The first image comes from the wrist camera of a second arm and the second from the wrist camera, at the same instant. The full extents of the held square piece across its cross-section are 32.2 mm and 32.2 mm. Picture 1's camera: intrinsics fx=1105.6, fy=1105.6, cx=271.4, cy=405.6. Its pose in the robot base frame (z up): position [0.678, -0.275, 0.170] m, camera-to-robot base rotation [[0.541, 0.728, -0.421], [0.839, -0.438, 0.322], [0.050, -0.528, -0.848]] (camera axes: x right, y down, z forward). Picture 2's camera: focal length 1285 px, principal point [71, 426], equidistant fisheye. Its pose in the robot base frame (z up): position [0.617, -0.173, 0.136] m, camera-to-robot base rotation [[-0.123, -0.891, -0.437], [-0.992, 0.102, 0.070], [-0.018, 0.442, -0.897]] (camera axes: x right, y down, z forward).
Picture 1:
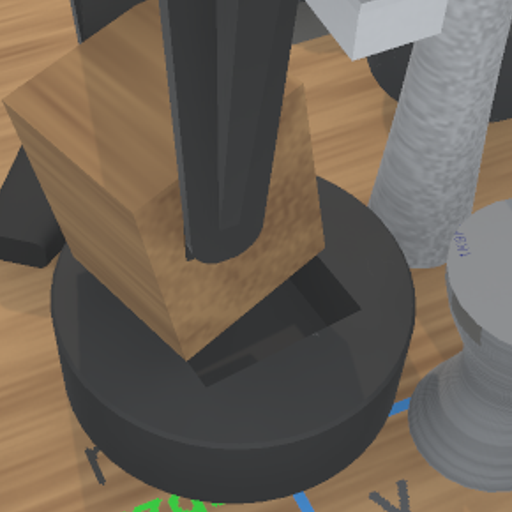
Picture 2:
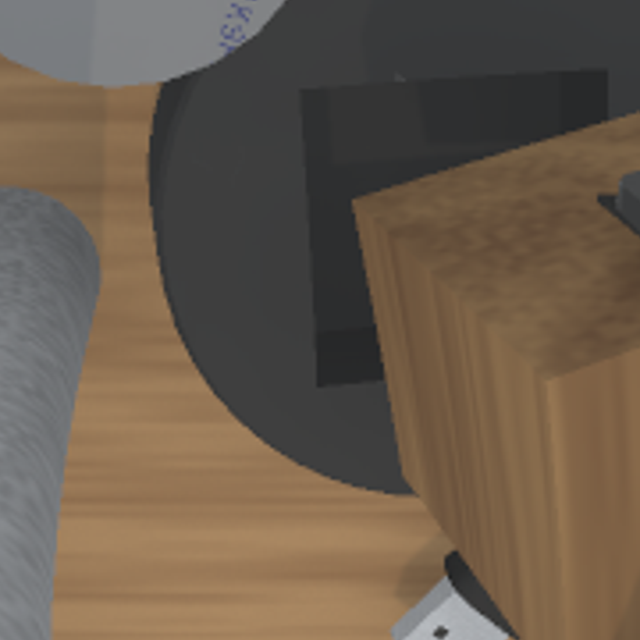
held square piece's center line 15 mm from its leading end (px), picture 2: [592, 360]
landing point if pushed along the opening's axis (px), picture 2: [505, 278]
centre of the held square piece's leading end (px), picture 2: [521, 298]

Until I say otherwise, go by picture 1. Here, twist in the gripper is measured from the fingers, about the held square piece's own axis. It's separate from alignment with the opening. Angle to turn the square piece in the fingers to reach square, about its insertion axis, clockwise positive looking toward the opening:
+15°

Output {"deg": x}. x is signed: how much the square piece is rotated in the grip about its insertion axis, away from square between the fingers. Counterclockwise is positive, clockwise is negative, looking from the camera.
{"deg": 15}
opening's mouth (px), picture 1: [237, 283]

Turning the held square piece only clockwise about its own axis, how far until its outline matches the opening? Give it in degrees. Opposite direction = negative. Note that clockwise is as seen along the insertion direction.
9

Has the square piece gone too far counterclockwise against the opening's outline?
Yes
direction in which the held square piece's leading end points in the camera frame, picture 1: [0.12, 0.49, 0.87]

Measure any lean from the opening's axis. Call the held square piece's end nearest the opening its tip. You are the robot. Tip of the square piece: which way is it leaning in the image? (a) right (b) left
a

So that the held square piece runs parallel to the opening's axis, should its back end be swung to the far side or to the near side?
far side

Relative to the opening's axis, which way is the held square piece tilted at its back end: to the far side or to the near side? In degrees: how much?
2° to the near side

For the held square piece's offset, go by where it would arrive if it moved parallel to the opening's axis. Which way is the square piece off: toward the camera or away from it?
Away from the camera, 2 mm.
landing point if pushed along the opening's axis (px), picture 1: [197, 272]
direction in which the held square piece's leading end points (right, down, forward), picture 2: [-0.16, -0.47, 0.87]
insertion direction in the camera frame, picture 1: [-0.05, 0.53, 0.85]
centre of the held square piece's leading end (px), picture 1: [197, 252]
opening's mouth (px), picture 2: [462, 230]
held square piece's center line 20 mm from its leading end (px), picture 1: [175, 177]
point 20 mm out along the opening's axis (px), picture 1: [239, 209]
